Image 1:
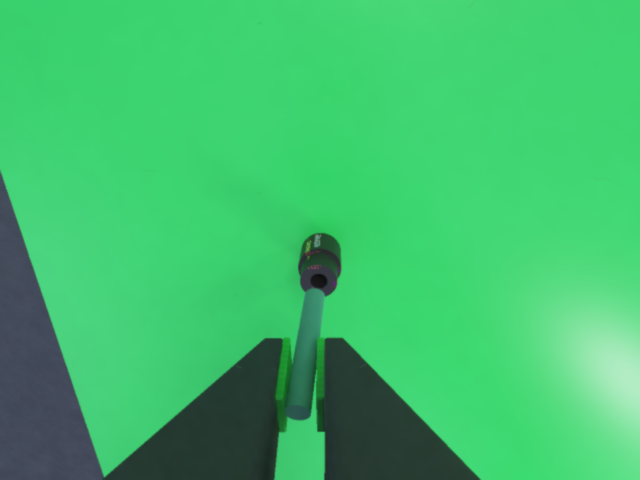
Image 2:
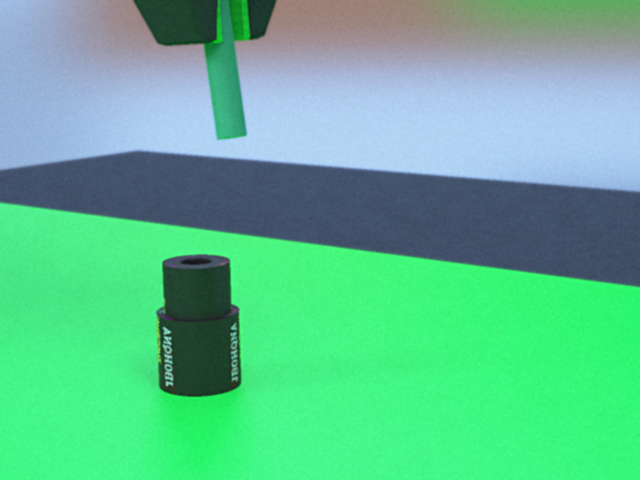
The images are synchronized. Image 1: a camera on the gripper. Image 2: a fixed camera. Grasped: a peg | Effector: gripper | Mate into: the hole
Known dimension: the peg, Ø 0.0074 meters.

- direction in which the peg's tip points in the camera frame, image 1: [0.09, -0.57, 0.82]
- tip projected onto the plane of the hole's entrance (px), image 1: (318, 256)
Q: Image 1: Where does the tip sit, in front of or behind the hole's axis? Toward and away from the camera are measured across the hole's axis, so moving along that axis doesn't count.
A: in front
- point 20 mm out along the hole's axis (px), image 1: (316, 306)
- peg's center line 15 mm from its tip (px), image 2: (223, 75)
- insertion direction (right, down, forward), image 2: [0.01, 0.98, 0.19]
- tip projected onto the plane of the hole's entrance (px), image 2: (235, 266)
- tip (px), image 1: (314, 295)
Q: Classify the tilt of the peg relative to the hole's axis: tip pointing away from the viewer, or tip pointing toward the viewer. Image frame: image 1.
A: toward
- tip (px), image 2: (232, 137)
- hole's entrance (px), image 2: (196, 261)
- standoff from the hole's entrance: 3.2 cm
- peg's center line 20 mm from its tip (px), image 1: (308, 339)
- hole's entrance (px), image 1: (318, 281)
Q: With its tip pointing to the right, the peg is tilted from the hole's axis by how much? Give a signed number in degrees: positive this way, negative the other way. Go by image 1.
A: +2
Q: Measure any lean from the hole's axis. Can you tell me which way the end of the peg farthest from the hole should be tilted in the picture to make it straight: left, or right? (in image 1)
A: Right
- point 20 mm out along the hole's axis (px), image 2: (193, 182)
